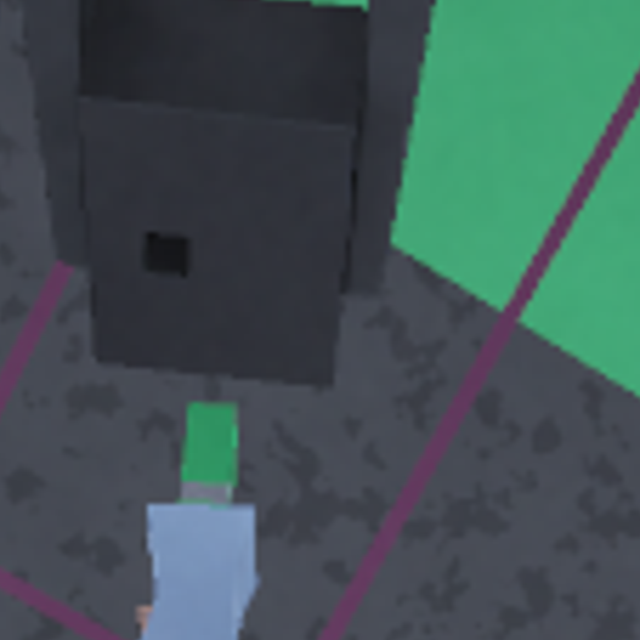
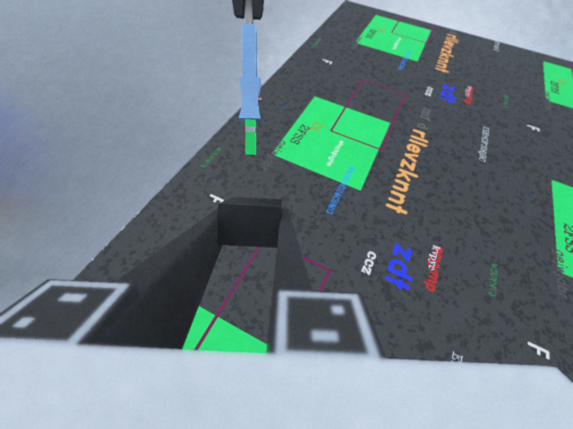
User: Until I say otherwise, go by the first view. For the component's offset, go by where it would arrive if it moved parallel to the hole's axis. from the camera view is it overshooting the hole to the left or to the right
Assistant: to the right
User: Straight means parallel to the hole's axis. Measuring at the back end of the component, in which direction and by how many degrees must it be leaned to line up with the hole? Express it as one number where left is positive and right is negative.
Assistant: +2°
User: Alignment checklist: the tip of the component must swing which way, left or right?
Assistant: right
